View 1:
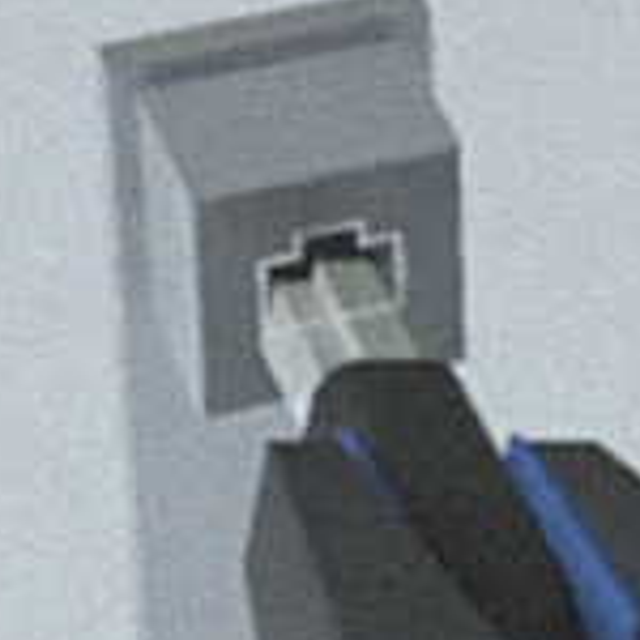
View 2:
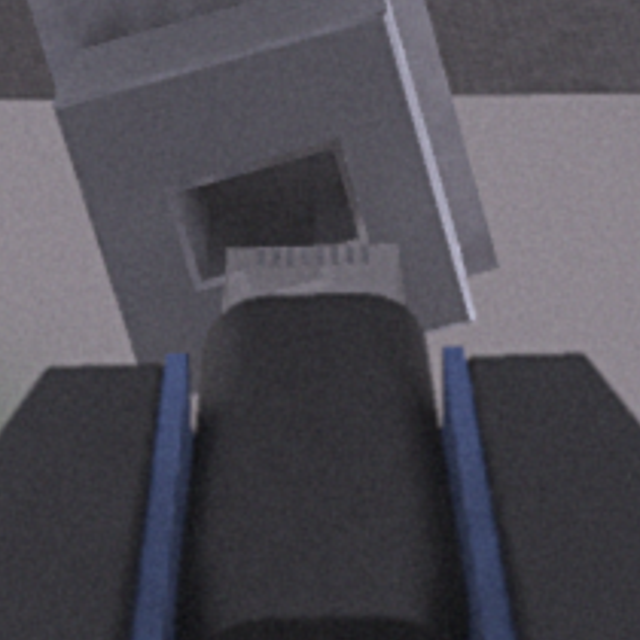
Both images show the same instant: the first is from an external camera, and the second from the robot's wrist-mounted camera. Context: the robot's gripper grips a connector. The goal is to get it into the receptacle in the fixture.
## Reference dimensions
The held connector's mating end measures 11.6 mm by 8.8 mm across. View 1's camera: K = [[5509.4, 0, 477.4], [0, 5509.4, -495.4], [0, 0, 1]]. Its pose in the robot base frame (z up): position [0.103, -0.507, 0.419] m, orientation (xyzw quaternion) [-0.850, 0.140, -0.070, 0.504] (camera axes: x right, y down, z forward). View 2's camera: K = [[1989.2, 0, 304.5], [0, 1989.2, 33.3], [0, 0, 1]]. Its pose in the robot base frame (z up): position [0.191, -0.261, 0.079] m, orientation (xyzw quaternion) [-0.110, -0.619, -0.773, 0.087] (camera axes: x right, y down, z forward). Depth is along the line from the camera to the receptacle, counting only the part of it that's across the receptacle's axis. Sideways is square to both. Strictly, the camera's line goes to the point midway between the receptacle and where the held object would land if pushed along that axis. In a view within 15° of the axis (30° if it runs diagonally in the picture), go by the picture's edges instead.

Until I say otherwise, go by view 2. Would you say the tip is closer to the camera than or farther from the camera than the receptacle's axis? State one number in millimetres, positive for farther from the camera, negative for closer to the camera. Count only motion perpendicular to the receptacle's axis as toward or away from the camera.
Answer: 2.5

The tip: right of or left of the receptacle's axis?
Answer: Right

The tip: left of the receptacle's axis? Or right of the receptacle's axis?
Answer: Right

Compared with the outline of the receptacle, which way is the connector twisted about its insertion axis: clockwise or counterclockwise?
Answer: It's twisted clockwise.

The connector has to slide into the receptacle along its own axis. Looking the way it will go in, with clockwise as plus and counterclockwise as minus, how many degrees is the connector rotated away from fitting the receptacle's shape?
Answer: +15°

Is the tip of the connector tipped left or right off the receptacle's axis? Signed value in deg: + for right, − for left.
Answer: 0

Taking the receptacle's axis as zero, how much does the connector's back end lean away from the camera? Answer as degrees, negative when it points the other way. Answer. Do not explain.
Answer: 1

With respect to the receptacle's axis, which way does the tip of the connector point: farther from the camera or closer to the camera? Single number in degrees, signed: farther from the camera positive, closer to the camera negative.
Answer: -1
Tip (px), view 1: (330, 314)
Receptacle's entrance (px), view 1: (331, 283)
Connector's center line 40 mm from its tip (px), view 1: (470, 587)
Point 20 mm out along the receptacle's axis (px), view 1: (397, 416)
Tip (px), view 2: (313, 290)
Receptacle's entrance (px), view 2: (266, 215)
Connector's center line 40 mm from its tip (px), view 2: (321, 586)
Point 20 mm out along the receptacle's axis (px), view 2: (260, 313)
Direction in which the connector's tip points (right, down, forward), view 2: [-0.01, -0.24, 0.97]
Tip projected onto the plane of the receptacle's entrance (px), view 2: (313, 249)
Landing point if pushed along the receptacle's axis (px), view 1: (302, 258)
